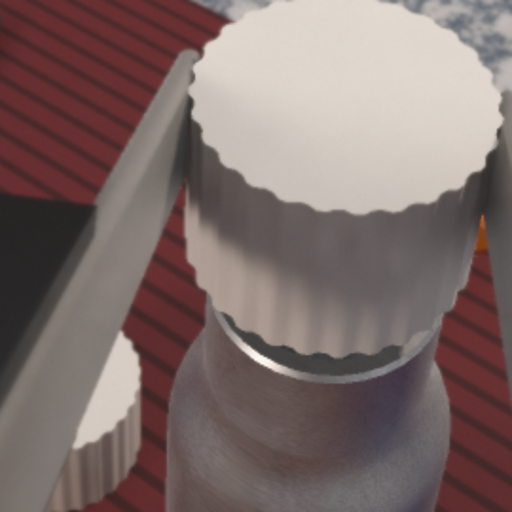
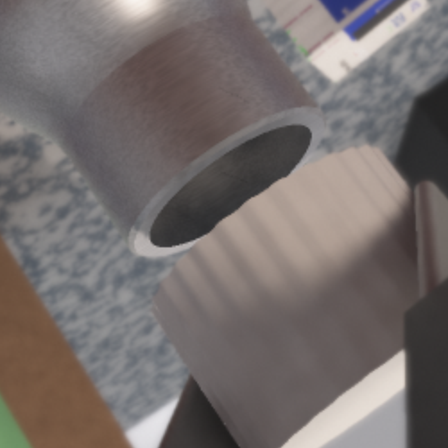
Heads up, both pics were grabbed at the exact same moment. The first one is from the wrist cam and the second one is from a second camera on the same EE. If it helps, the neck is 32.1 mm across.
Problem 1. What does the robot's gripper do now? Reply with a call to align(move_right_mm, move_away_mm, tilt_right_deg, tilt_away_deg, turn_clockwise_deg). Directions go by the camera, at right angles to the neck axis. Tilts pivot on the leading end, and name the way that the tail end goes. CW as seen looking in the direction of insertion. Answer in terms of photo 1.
align(0.5, 0.3, 0, 0, 0)
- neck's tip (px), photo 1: (327, 275)
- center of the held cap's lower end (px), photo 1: (329, 233)
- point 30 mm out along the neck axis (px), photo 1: (348, 112)
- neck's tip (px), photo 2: (232, 187)
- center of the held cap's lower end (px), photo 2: (269, 234)
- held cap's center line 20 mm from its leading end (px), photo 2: (357, 357)
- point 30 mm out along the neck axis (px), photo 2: (361, 368)
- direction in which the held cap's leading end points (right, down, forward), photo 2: [-0.58, -0.76, 0.30]
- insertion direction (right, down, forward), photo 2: [-0.58, -0.76, 0.30]
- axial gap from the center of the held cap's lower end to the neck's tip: 8.5 mm
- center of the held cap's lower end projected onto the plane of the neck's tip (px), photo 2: (234, 184)
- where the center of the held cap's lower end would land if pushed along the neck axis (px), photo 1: (323, 276)
